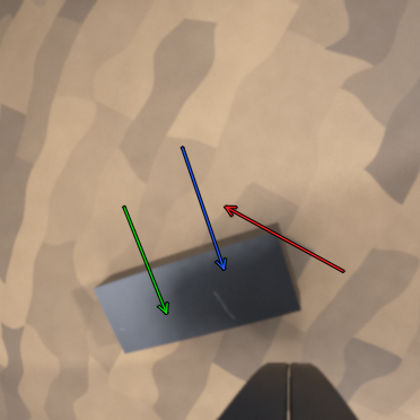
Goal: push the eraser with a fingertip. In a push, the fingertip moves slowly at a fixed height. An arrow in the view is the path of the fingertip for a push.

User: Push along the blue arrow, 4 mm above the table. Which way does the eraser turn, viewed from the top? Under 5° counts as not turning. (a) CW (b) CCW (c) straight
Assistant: a
